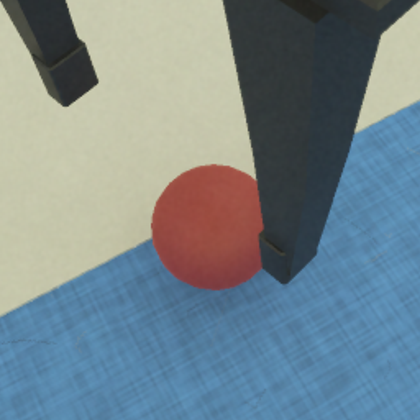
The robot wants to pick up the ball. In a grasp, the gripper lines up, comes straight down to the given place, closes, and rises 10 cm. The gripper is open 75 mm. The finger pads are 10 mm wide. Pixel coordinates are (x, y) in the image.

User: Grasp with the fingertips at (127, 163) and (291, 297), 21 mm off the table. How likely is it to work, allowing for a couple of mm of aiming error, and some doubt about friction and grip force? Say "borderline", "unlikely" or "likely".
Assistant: likely
